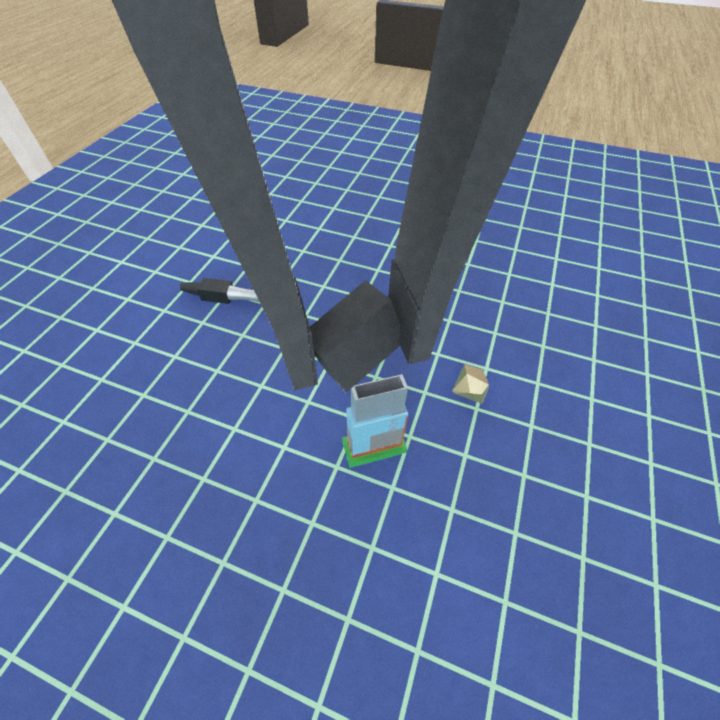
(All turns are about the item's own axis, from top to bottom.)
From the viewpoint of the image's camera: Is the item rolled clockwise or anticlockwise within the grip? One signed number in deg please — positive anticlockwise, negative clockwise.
22.4

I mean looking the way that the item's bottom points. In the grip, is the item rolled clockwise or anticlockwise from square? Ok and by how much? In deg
anticlockwise, 22.4 degrees

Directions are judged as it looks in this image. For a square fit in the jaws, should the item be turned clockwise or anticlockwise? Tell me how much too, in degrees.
clockwise, 22.4 degrees

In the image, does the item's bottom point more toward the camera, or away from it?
away

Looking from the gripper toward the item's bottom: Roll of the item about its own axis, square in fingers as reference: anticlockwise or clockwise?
anticlockwise
